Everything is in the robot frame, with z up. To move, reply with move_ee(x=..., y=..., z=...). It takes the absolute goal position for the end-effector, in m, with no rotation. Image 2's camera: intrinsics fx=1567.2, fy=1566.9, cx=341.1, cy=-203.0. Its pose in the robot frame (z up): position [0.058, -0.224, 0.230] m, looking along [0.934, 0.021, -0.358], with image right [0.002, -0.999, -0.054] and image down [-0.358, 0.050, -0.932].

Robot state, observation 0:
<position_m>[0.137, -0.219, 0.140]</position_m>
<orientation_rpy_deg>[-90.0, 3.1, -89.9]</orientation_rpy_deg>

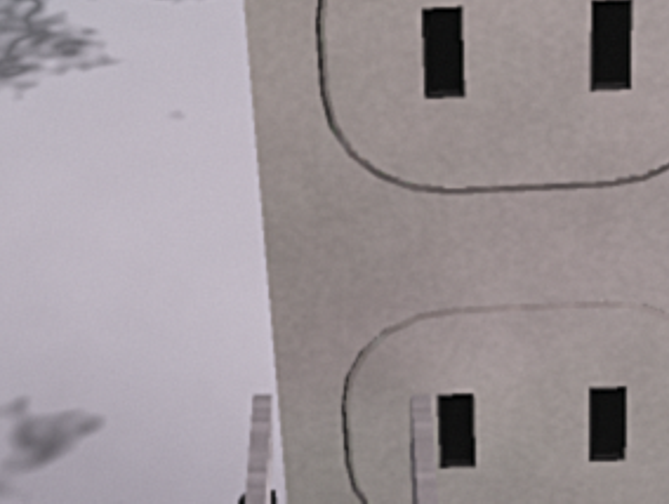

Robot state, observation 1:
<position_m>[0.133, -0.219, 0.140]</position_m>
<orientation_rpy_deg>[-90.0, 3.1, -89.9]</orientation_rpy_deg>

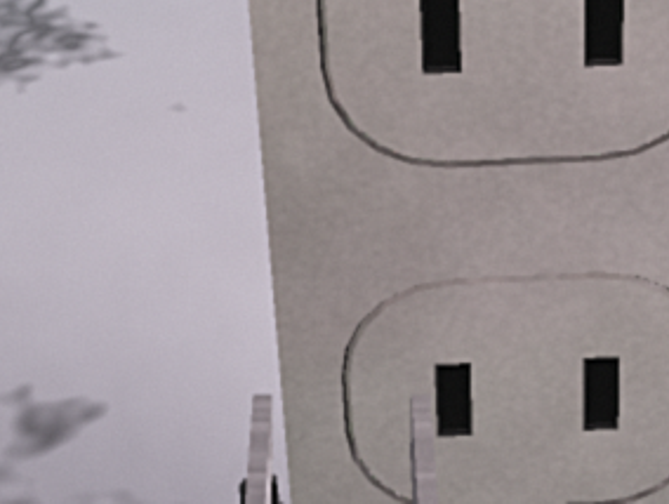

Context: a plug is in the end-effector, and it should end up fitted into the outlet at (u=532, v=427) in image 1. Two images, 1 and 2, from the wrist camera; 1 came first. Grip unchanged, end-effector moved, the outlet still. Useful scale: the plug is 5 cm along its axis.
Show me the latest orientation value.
[-90.0, 3.1, -89.9]
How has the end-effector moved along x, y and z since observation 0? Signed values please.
[-0.004, 0.000, 0.000]
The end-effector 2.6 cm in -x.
move_ee(x=0.107, y=-0.219, z=0.140)
